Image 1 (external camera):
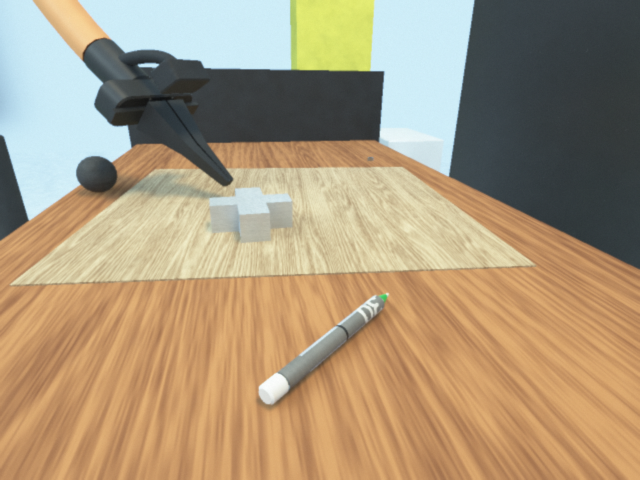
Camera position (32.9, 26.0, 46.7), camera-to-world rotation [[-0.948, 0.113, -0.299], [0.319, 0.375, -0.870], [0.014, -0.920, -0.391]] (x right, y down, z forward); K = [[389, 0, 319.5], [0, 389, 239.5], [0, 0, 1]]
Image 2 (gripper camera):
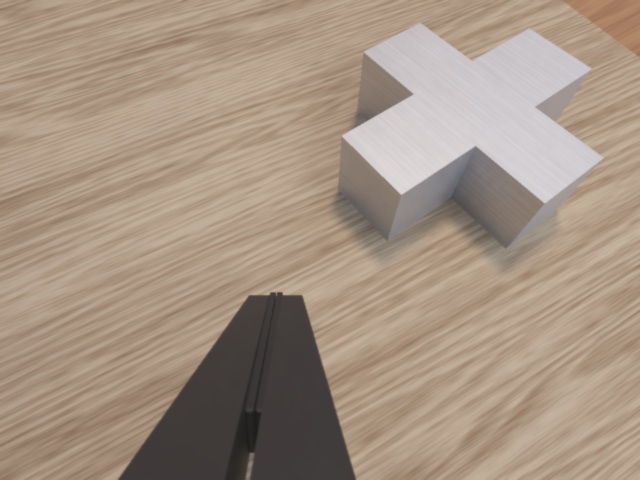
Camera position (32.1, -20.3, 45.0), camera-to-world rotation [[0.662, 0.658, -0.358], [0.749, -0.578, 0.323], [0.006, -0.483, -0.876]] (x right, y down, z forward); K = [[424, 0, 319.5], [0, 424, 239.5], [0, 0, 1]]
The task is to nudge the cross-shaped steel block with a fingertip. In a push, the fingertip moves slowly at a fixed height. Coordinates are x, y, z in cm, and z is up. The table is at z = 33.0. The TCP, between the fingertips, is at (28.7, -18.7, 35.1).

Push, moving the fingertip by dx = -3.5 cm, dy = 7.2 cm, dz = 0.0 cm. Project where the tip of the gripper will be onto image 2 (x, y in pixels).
(381, 95)

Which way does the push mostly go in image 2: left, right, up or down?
up

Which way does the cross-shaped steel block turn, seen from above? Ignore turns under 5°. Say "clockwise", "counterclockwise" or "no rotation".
clockwise

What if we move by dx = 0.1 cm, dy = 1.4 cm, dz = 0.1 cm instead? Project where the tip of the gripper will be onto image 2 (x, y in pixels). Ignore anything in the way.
(322, 276)

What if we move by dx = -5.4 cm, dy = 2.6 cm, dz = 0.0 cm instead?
(235, 131)
